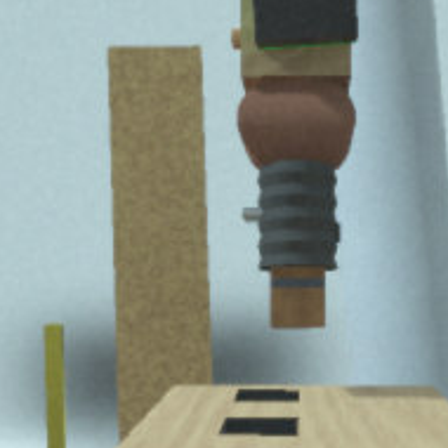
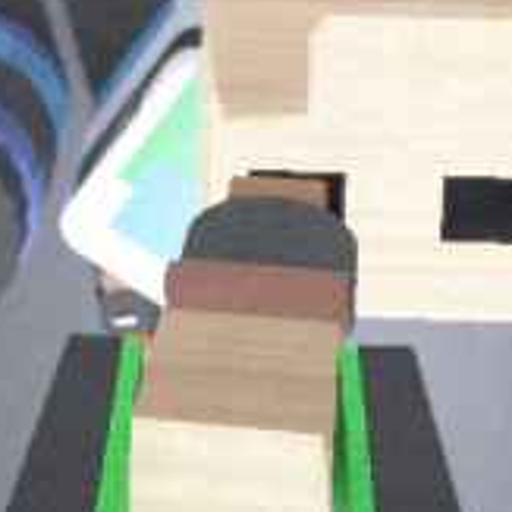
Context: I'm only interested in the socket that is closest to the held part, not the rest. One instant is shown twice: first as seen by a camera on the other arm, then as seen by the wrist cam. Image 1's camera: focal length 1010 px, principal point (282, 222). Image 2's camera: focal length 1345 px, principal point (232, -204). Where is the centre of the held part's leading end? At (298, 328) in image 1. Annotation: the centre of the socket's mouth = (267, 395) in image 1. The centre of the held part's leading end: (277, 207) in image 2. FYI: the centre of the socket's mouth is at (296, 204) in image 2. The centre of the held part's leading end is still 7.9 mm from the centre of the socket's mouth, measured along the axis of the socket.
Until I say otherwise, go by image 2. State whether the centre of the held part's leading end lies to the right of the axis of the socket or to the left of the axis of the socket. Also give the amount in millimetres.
Left, 1.9 mm

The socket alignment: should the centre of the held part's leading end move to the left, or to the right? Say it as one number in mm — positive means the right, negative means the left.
1.9

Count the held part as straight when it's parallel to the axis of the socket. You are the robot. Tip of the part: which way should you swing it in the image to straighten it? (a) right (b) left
b

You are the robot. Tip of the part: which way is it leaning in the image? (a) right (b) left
a

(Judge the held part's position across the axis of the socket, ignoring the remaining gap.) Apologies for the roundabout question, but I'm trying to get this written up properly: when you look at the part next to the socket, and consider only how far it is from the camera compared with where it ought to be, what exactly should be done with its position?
Move it farther from the camera

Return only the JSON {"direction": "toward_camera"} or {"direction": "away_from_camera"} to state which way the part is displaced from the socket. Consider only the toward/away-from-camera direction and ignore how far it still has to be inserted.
{"direction": "toward_camera"}

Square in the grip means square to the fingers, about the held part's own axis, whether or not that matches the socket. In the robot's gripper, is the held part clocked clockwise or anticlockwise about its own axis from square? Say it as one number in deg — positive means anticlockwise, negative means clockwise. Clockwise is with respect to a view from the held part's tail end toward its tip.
0.0
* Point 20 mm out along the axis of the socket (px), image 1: (267, 228)
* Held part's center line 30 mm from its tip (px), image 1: (296, 87)
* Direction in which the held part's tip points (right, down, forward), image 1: [0.00, 0.99, -0.11]
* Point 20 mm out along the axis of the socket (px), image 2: (301, 309)
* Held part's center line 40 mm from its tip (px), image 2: (233, 482)
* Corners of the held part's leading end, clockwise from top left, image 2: (234, 174), (323, 181), (320, 240), (232, 233)
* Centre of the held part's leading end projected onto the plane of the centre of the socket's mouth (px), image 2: (276, 171)
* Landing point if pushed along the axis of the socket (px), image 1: (298, 393)

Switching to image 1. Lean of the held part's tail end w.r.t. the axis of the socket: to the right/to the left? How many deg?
Left, 0.3°
